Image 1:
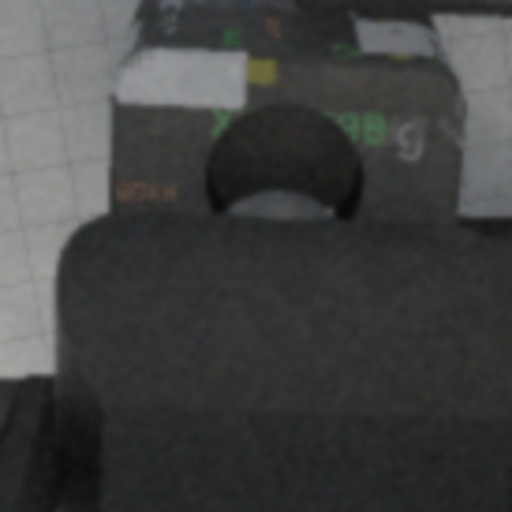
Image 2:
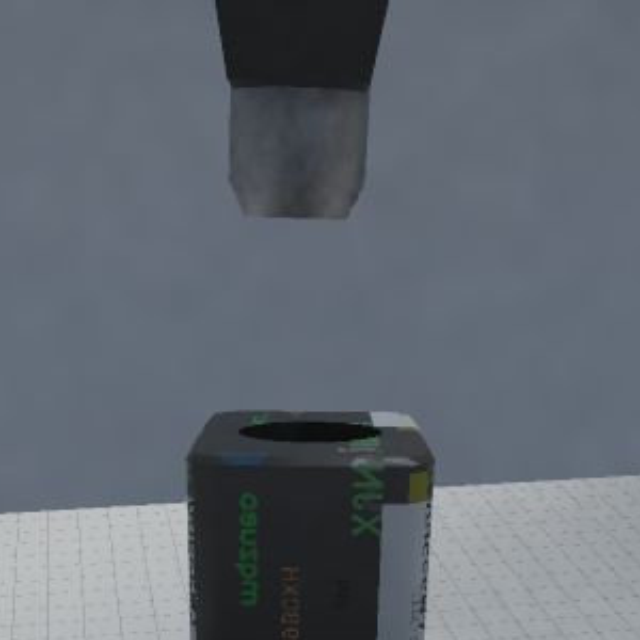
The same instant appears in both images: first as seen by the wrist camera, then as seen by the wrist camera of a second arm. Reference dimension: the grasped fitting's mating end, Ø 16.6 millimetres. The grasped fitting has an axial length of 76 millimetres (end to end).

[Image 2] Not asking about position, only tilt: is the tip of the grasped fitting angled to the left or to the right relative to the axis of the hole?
Left
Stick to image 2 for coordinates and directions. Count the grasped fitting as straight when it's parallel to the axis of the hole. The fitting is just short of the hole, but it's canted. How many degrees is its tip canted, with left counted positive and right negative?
+2°
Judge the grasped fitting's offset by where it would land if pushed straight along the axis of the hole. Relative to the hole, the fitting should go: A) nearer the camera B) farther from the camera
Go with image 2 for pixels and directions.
A
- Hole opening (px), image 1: (284, 181)
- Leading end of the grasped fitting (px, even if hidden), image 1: (276, 258)
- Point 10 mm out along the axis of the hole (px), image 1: (285, 203)
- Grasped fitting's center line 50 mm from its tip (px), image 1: (293, 402)
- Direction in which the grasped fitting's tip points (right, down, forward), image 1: [-0.03, -0.34, 0.94]
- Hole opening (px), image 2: (310, 431)
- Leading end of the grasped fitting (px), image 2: (295, 217)
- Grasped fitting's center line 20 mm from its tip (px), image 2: (302, 28)
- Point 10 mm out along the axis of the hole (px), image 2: (311, 350)
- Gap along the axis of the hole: 25.4 mm
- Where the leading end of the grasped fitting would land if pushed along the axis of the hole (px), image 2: (292, 430)
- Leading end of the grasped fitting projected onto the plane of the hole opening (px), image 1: (275, 200)
